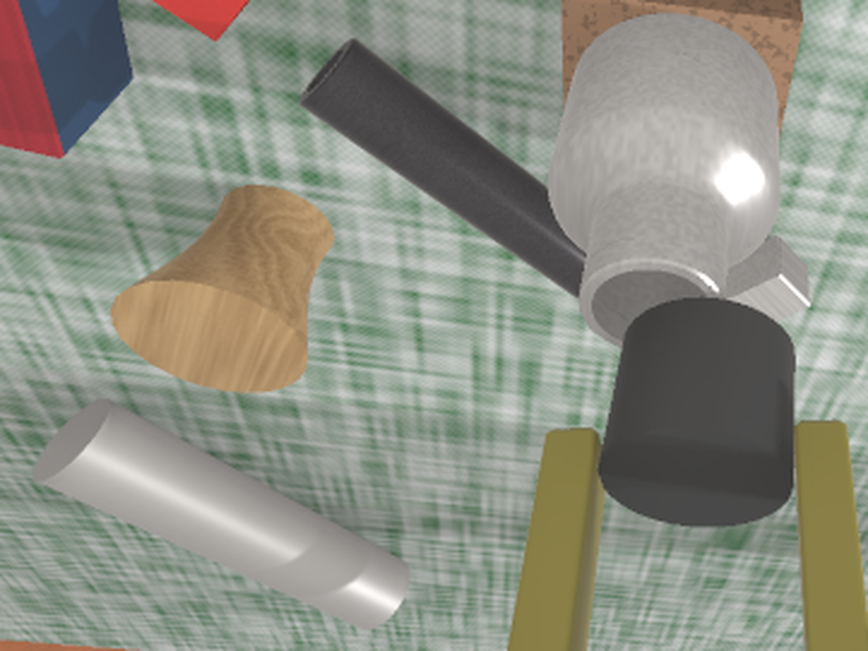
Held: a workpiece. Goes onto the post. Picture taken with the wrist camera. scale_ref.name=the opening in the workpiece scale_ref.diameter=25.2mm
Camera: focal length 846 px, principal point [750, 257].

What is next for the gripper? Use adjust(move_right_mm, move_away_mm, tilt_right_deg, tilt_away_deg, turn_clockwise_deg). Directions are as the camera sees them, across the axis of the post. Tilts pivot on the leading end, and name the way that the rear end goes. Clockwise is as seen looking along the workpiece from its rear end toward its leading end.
adjust(-9.8, -8.9, 3, 0, 0)

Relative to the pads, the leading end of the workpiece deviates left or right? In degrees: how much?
4° right

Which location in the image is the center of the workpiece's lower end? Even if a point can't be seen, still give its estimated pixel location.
[709, 353]

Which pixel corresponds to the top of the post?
[652, 310]

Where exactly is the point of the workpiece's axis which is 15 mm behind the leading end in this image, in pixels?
[701, 430]

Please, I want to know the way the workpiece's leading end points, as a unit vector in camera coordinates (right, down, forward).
[0.05, -0.72, 0.70]

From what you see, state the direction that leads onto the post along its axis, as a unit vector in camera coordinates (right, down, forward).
[0.00, -0.72, 0.70]

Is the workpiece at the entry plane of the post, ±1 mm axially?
Yes

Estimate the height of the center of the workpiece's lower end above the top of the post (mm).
0.8

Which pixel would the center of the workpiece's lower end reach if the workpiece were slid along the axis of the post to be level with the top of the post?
[709, 349]

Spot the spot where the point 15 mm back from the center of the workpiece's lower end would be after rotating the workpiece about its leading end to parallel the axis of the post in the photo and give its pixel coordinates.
[705, 430]

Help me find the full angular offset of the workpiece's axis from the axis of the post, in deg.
3
